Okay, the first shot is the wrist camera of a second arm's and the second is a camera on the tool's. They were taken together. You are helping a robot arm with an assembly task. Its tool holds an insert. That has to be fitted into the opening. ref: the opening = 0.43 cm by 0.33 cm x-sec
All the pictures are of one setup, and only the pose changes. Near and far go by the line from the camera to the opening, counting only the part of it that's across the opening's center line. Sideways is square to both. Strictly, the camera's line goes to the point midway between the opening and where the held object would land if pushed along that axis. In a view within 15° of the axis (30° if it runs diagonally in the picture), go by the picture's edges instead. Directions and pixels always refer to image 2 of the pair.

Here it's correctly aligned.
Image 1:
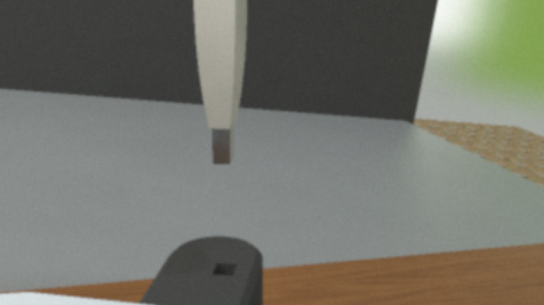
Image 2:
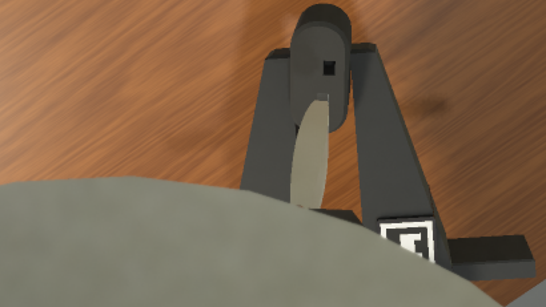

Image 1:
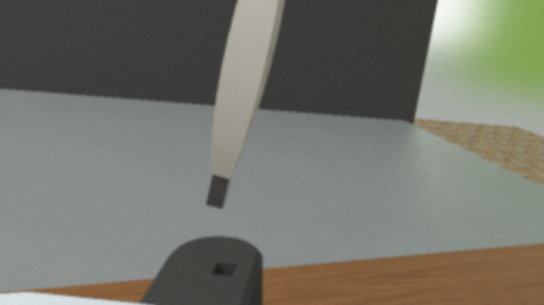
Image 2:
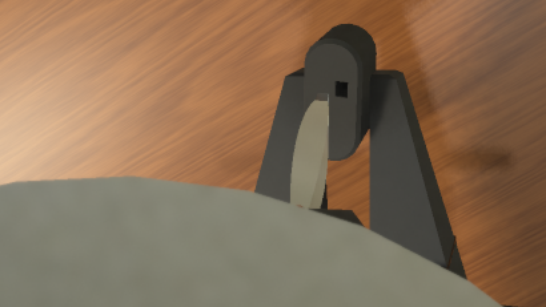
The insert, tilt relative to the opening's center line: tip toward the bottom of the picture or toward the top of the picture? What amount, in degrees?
up, 5 degrees
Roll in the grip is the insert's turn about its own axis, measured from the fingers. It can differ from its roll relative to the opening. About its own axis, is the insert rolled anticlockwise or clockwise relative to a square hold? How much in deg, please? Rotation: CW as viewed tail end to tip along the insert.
0 degrees
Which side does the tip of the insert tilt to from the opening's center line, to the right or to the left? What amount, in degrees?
left, 13 degrees
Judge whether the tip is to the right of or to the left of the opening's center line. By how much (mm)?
left, 1 mm
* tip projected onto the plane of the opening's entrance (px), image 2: [336, 84]
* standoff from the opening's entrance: 11 mm

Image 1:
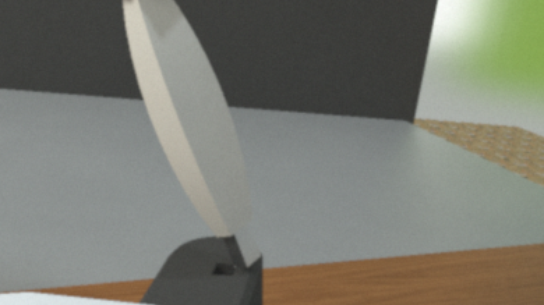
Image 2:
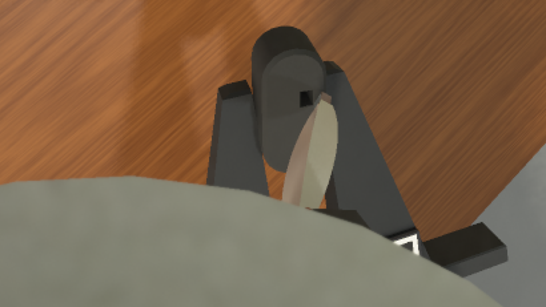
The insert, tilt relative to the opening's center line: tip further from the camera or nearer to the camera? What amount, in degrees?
further, 10 degrees
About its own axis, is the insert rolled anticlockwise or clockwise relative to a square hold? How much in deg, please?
clockwise, 30 degrees
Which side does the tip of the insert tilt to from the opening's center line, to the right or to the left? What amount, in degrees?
right, 18 degrees
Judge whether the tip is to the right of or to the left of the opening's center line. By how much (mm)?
right, 3 mm
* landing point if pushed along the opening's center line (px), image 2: [321, 96]
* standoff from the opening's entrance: 1 mm

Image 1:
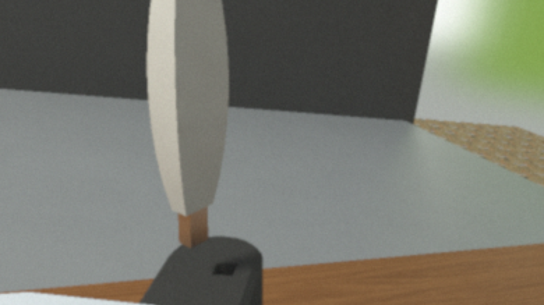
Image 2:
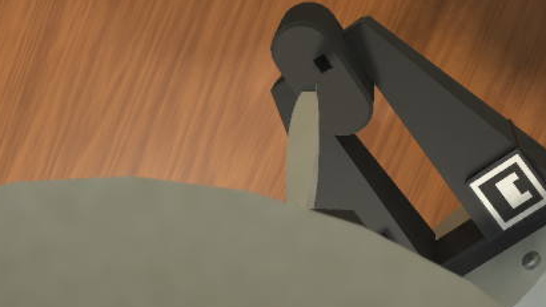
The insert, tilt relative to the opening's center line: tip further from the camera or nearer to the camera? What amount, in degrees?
nearer, 3 degrees
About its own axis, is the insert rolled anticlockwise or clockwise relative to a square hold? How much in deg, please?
0 degrees
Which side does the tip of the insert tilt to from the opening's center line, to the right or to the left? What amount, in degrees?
left, 4 degrees
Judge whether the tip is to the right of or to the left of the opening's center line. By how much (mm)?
left, 1 mm
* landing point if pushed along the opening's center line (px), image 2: [313, 79]
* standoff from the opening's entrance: 6 mm
